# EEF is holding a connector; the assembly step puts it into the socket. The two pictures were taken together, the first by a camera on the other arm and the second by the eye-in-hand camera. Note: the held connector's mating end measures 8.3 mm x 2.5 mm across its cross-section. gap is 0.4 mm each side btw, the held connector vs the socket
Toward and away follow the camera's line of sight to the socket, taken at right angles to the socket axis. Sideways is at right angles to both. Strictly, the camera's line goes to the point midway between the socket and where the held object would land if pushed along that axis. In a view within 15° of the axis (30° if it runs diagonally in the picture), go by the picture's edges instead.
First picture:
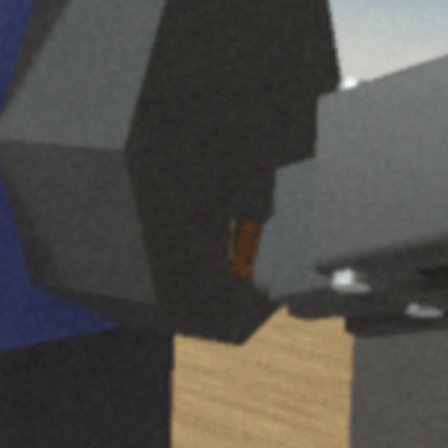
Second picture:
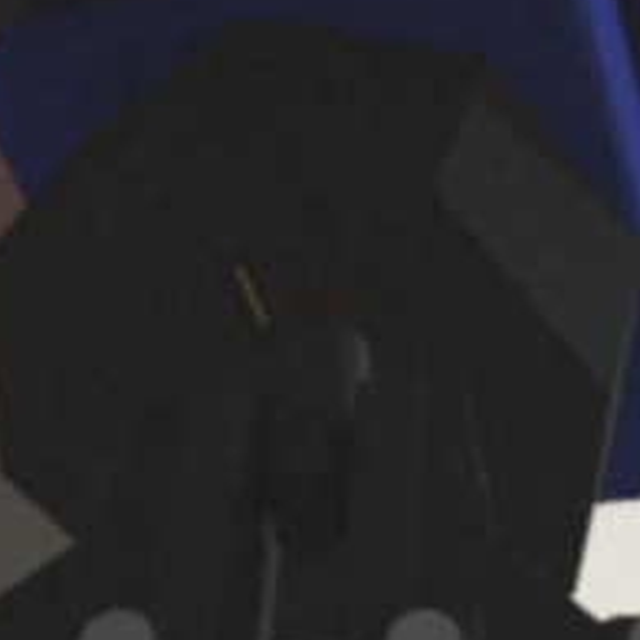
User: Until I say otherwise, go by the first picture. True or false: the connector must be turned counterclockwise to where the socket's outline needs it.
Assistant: True
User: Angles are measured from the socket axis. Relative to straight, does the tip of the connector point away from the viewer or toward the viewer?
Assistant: away
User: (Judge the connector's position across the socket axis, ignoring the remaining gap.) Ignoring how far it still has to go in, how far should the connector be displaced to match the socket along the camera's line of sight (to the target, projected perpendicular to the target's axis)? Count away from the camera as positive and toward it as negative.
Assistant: +11 mm
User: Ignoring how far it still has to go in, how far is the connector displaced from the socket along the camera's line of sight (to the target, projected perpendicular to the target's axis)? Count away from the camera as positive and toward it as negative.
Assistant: -11 mm
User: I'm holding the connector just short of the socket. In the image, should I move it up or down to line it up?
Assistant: up
